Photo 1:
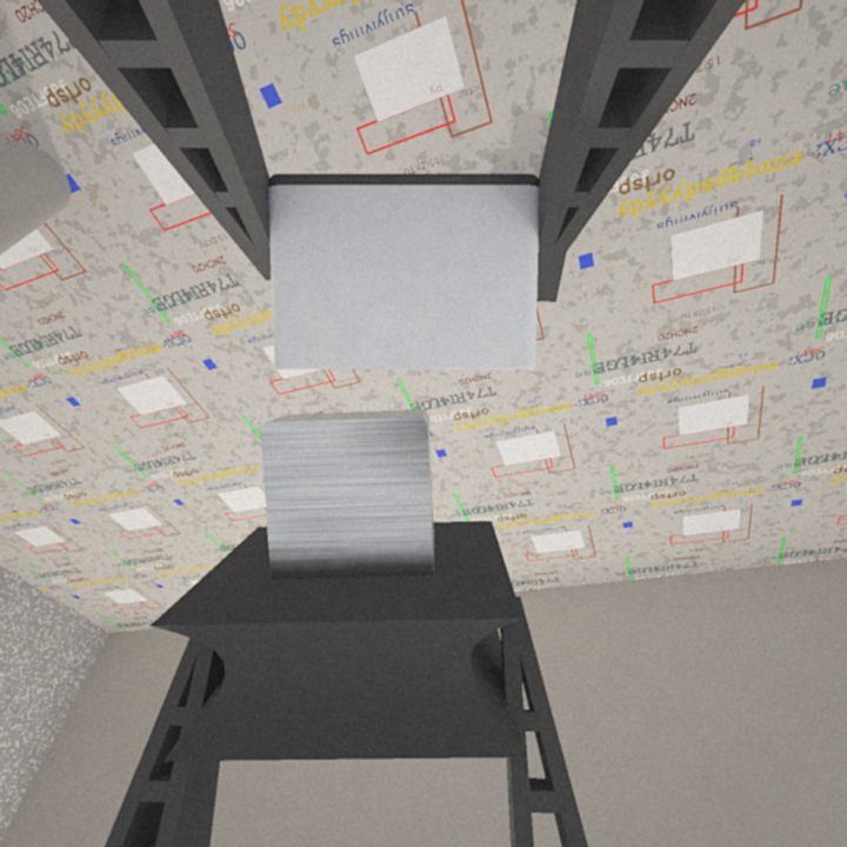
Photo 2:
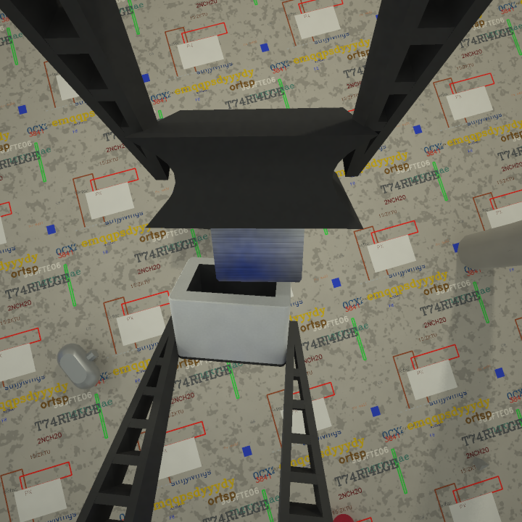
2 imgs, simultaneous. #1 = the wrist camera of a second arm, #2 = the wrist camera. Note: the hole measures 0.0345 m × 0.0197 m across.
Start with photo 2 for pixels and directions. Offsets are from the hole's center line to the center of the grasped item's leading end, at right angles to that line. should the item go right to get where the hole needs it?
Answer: no
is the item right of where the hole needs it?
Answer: yes
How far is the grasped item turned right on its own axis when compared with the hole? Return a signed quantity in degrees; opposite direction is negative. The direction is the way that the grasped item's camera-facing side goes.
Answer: 2
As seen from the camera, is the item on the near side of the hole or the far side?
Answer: near
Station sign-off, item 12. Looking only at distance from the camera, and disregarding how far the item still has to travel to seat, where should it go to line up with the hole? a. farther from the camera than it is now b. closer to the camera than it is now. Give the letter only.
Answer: a
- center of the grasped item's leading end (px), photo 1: (350, 415)
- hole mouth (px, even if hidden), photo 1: (407, 368)
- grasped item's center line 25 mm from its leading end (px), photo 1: (357, 540)
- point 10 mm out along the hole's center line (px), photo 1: (407, 417)
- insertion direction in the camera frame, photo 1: [0.00, -0.99, -0.12]
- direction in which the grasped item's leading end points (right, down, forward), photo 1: [-0.04, -0.99, -0.12]
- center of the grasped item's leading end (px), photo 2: (260, 270)
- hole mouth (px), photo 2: (234, 279)
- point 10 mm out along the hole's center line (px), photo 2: (233, 258)
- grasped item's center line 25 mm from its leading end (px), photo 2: (258, 208)
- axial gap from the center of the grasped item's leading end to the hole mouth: 9 mm
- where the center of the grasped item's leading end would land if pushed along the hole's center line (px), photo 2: (259, 289)
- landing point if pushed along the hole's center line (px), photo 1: (349, 368)
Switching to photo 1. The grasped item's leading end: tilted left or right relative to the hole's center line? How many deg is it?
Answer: 2° left
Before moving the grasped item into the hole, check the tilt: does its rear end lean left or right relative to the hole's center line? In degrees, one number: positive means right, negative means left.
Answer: 2
